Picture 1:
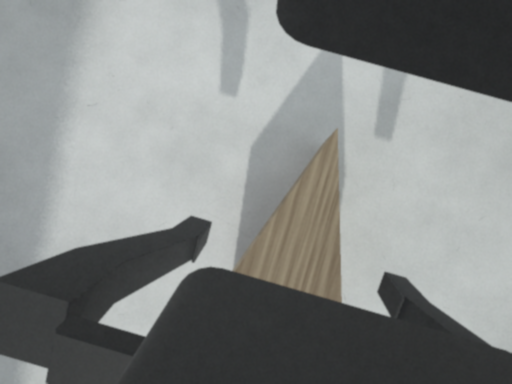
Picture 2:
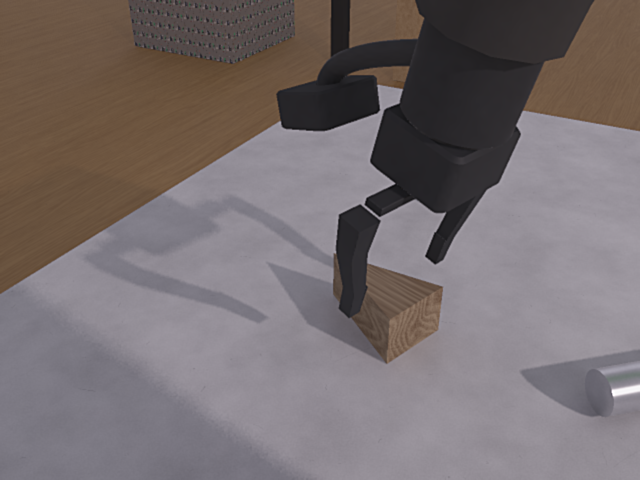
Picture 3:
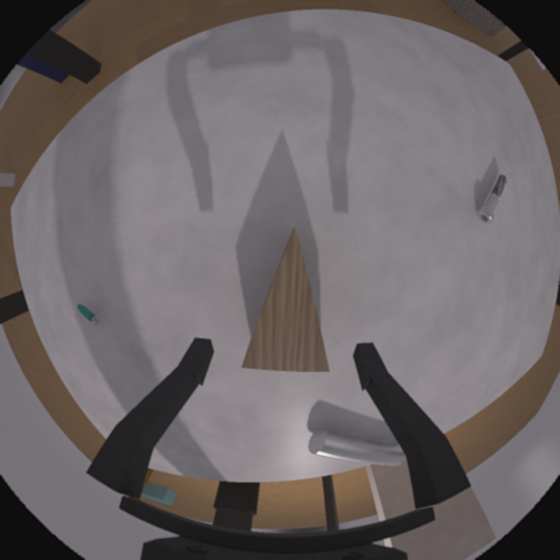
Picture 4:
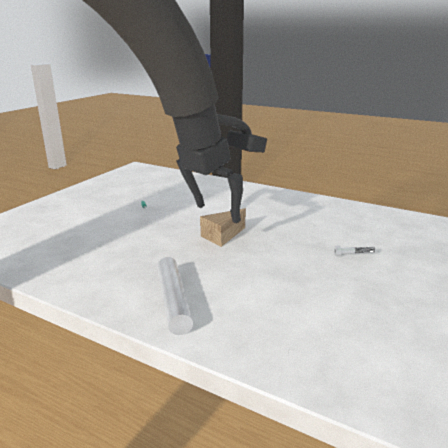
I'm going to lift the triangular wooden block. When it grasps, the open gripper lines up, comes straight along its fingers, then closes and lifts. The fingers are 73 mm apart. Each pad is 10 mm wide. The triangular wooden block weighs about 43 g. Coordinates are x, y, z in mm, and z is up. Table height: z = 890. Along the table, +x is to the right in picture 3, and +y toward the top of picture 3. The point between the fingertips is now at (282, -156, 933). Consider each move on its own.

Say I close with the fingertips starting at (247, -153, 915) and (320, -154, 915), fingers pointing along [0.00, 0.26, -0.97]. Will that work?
Yes.

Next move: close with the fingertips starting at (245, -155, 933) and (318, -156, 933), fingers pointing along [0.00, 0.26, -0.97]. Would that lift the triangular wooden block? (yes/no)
no

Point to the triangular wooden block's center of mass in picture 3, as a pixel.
(288, 317)

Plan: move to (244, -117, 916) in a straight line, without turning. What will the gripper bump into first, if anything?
The triangular wooden block

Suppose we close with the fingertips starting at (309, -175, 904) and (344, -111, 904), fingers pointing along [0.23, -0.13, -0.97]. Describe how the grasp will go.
A finger hits the triangular wooden block on the way in.

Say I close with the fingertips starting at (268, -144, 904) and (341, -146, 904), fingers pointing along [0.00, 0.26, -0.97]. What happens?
A finger hits the triangular wooden block on the way in.

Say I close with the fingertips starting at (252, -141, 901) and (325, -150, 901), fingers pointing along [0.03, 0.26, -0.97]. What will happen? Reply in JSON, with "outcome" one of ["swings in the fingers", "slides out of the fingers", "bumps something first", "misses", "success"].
{"outcome": "success"}

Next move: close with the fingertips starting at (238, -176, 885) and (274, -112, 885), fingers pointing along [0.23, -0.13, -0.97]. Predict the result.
A finger hits the table on the way in.

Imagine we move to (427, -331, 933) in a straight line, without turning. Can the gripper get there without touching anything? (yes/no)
yes

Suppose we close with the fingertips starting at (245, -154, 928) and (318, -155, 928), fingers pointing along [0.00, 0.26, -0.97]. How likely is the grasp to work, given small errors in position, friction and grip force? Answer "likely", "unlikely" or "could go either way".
could go either way
